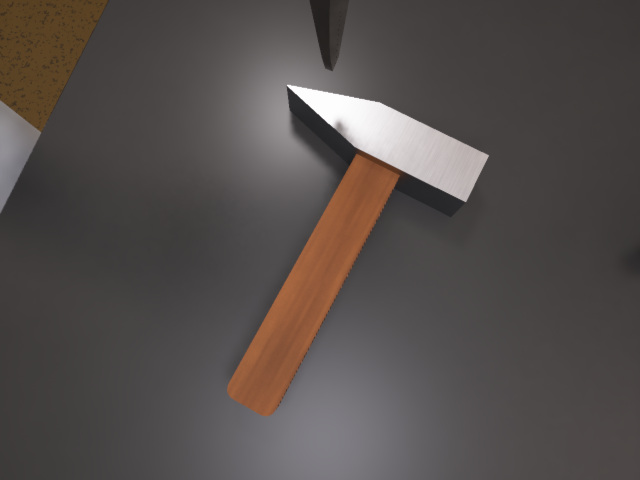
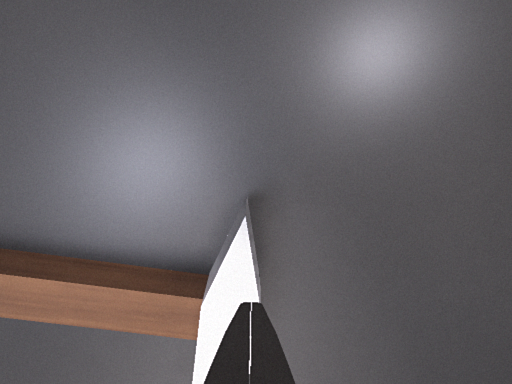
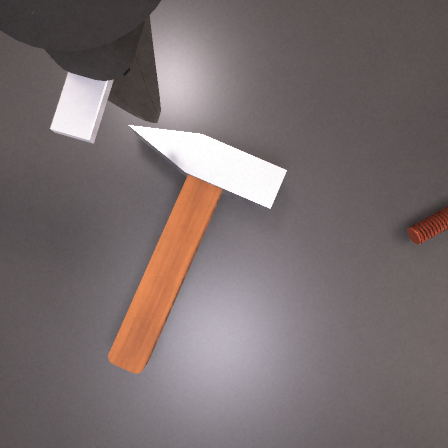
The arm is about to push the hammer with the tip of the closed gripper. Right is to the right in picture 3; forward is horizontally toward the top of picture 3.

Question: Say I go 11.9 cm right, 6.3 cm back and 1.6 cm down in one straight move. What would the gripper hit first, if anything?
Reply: Nothing
